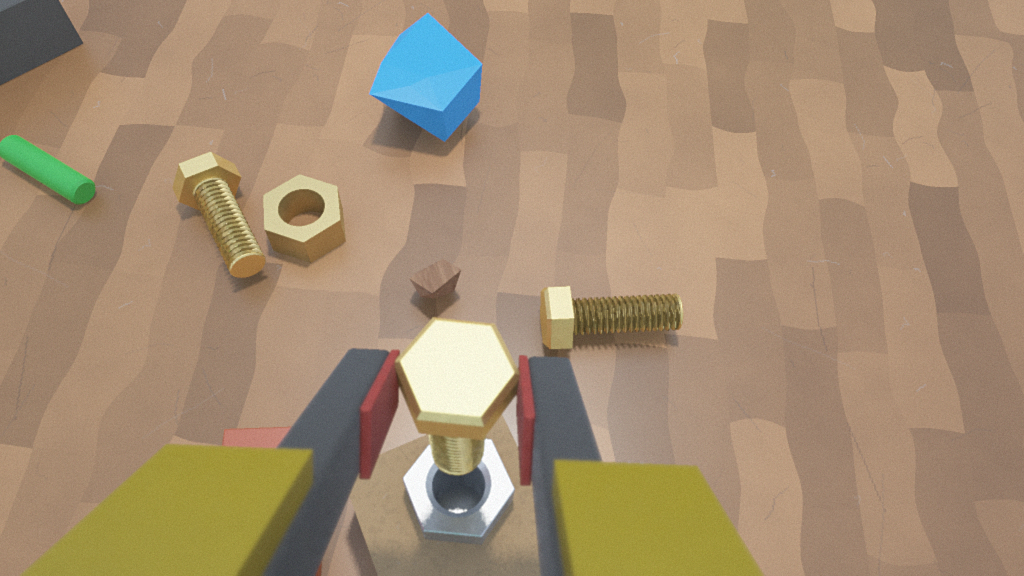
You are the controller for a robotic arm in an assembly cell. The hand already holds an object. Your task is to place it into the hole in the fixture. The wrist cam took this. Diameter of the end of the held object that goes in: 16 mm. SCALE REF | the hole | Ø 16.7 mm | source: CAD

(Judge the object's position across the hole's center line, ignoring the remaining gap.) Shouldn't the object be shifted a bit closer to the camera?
Yes

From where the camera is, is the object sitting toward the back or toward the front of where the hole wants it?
back

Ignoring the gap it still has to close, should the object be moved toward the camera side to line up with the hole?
Yes
